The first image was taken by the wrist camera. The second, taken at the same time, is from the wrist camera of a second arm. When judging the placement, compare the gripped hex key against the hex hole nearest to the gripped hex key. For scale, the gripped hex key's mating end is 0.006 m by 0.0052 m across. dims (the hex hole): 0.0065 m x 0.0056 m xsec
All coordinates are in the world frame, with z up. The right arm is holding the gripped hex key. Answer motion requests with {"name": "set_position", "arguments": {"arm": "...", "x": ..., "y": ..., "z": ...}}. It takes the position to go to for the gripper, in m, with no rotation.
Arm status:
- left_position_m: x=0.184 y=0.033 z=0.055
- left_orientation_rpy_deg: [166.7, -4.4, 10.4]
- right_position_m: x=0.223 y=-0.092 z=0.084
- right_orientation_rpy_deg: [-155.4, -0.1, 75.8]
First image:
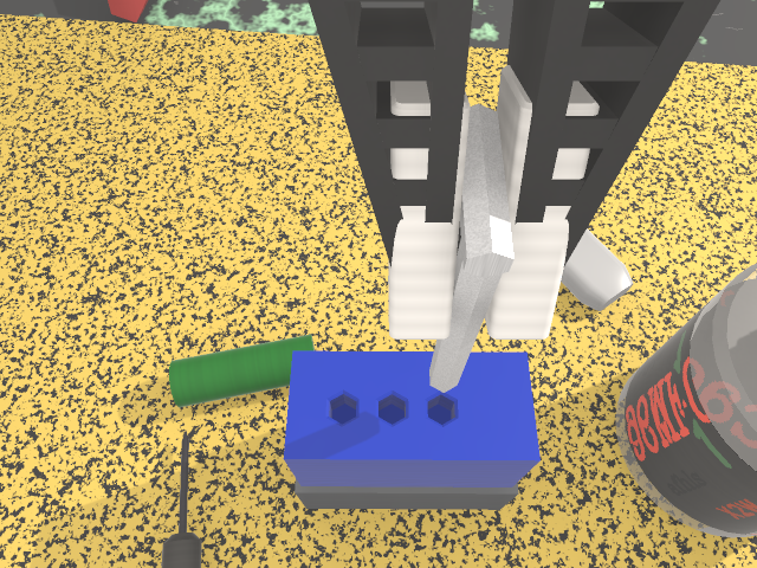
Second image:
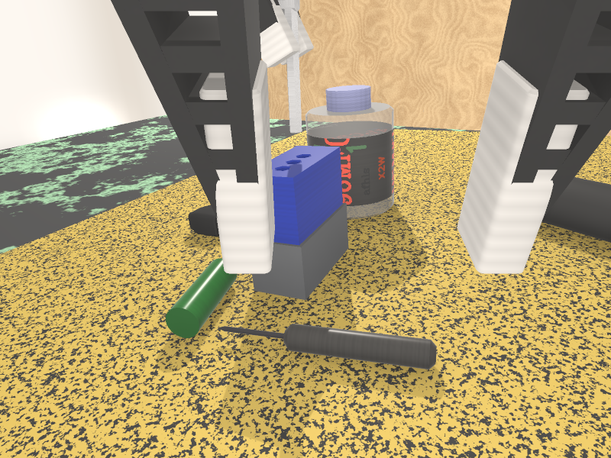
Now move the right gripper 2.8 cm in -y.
{"name": "set_position", "arguments": {"arm": "right", "x": 0.223, "y": -0.120, "z": 0.084}}
